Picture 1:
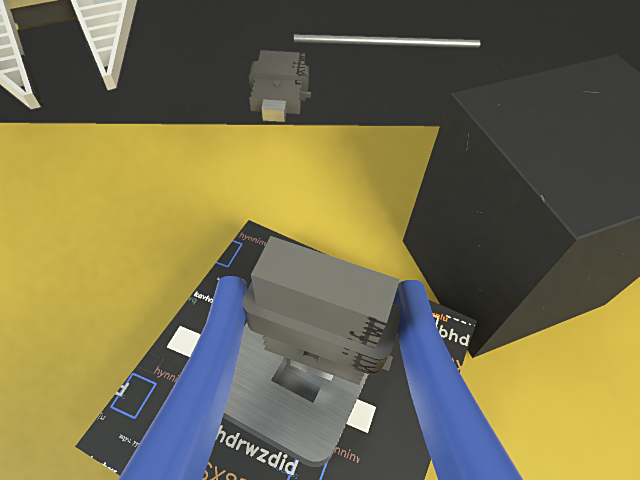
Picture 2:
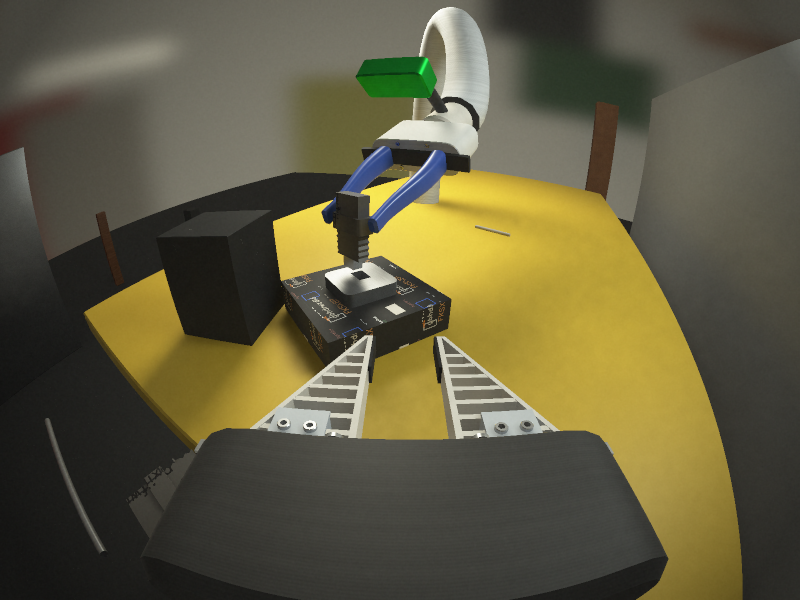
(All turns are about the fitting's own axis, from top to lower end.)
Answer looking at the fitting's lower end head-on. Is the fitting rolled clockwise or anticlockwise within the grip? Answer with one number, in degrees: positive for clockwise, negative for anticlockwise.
-19.3

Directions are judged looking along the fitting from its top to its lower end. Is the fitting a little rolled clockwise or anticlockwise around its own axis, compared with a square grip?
clockwise

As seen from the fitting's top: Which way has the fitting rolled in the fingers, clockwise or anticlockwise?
clockwise
